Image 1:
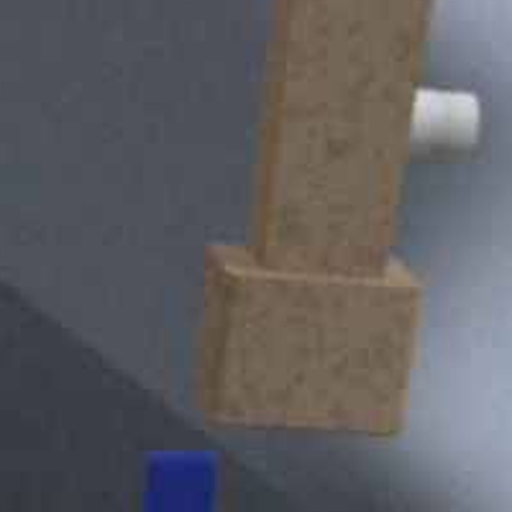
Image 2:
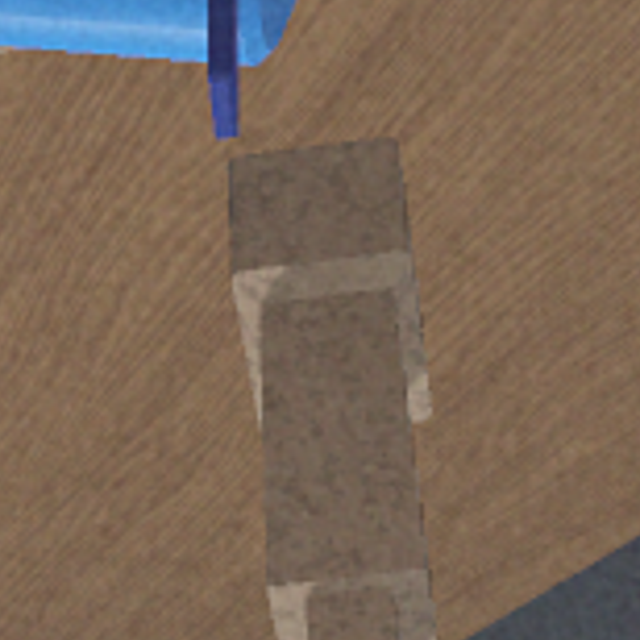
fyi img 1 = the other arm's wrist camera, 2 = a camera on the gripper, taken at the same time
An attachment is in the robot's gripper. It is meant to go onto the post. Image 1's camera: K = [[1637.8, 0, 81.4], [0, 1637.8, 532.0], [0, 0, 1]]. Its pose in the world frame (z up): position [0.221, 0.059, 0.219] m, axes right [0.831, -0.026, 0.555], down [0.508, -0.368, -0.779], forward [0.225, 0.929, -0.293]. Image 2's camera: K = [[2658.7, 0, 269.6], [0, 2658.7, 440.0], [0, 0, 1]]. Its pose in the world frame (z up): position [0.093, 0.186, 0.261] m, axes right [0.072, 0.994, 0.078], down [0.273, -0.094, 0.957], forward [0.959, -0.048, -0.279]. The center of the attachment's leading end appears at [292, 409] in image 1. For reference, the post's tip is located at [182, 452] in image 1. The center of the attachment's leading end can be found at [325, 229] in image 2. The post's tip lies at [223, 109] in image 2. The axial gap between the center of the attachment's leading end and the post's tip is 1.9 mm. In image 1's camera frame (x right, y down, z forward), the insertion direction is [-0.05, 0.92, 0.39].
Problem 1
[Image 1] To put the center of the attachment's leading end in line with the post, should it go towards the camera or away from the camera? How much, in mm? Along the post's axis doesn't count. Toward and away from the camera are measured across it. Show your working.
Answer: Image 1: leading end at [292, 409], post at [182, 452]
Image 2: leading end at [325, 229], post at [223, 109]
Let g be the gap along the axis, d the offset away from image 1's camera, and s the offset to the right in image 1
s ≈ 8.2 mm
In image 1 it looks 4.1 mm out along the axis: 0.94 g + 0.34 d - 0.01 s = 4.1
In image 2 it looks 6.8 mm across the axis (right is positive): 1.0 d - 0.03 s = 6.8
Solving: g = 1.9 mm, d = 7.0 mm
=> 7.0 mm towards
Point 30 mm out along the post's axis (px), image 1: [216, 42]
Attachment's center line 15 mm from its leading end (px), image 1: [319, 219]
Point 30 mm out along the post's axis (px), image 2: [221, 425]
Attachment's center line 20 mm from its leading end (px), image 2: [341, 442]
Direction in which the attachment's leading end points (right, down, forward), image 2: [-0.04, -0.71, 0.71]
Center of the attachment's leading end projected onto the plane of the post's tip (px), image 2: [324, 211]
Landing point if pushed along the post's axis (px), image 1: [290, 432]
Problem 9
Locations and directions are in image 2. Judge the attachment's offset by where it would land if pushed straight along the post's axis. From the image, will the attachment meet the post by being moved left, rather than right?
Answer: Yes
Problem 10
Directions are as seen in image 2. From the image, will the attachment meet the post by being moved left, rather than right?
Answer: Yes
